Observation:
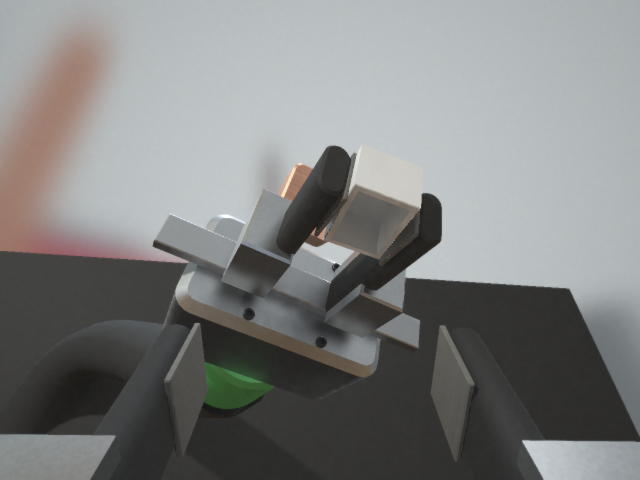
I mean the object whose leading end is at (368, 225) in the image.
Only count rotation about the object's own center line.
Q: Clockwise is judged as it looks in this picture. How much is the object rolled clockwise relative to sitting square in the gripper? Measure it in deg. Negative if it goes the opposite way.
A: -8

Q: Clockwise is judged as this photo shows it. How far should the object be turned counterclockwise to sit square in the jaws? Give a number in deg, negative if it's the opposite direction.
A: -8

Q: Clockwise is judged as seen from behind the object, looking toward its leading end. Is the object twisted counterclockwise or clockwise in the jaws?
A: Clockwise
